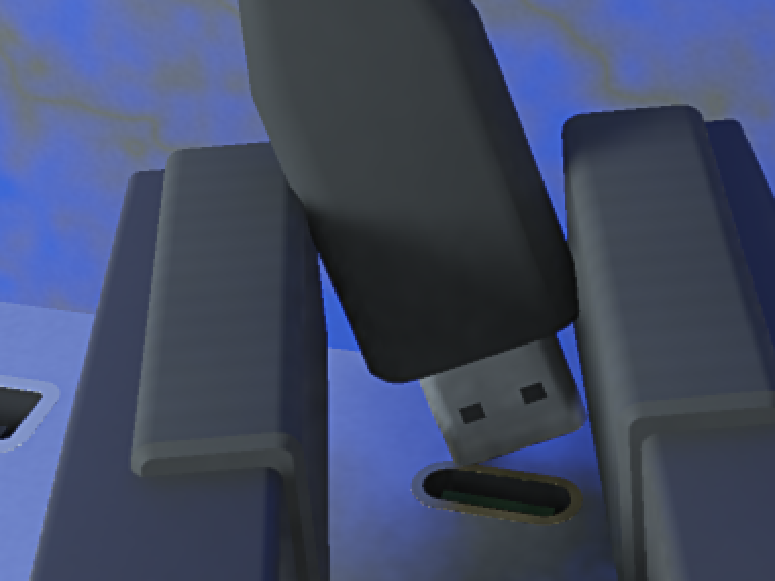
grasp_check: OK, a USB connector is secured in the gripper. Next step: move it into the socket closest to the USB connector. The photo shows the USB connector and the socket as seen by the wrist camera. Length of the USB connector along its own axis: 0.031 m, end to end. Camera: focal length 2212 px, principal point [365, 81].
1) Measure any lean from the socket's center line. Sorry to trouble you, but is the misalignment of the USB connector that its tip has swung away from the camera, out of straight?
No
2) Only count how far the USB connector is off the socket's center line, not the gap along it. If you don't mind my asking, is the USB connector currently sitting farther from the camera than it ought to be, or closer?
farther
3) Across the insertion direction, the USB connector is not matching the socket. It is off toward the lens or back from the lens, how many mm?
Back from the lens, 3 mm.
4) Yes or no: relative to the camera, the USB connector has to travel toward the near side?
Yes
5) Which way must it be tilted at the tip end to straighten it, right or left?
left
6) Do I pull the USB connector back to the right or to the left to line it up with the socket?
left
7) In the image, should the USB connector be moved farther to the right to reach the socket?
No
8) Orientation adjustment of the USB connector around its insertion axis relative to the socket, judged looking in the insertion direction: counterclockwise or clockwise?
clockwise
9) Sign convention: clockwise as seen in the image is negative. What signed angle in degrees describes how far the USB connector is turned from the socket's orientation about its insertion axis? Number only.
21
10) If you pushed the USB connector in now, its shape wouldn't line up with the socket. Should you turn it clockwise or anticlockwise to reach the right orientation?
Turn it clockwise.
